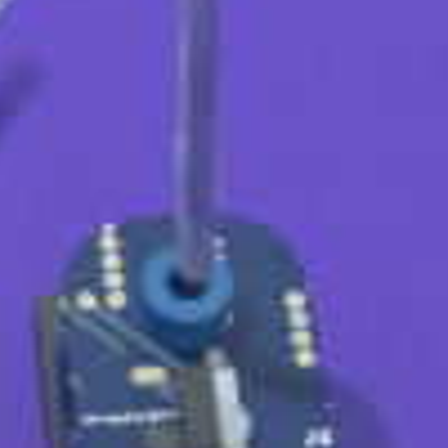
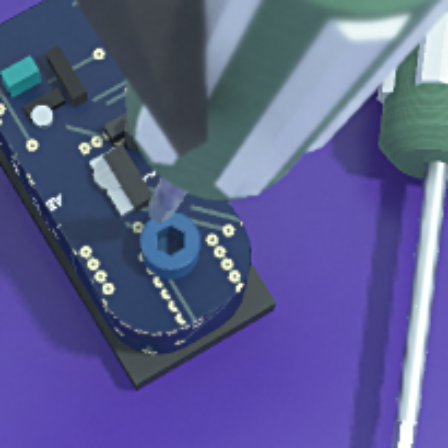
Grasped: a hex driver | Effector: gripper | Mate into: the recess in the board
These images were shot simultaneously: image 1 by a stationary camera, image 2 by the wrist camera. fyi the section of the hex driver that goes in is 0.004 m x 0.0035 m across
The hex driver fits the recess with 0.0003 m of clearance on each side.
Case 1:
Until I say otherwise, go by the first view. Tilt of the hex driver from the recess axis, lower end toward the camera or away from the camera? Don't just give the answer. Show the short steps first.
If it were straight, the hex driver would be seen about 32° from end-on
It's seen about 40° from end-on
Its upper end leans 40 - 32 = 8° away from the camera, so its lower end points toward the camera
Answer: toward
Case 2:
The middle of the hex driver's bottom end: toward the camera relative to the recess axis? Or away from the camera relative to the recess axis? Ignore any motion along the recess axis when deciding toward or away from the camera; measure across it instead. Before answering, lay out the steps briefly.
The first view: lower end at (197, 269), recess at (187, 281)
The second view: lower end at (159, 210), recess at (170, 239)
Let g be the gap along the axis, d the offset away from the first view's camera, and s the offset to the right in the first view
s ≈ 0.8 mm
In the first view it looks 1.3 mm out along the axis: 0.53 g + 0.85 d = 1.3
In the second view it looks 4.2 mm out along the axis: 0.29 g - 0.91 d - 0.3 s = 4.2
Solving: g = 6.8 mm, d = -2.7 mm
Answer: toward
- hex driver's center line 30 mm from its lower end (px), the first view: (200, 61)
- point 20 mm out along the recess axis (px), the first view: (202, 173)
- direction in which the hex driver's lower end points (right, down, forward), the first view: [0.05, 0.66, 0.75]
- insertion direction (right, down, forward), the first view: [-0.01, 0.53, 0.84]
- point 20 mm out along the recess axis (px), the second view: (170, 197)
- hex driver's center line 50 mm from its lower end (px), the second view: (209, 123)
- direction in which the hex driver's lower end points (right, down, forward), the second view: [-0.19, -0.02, 0.98]
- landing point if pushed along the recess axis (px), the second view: (159, 224)
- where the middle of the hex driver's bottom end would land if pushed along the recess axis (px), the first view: (192, 305)
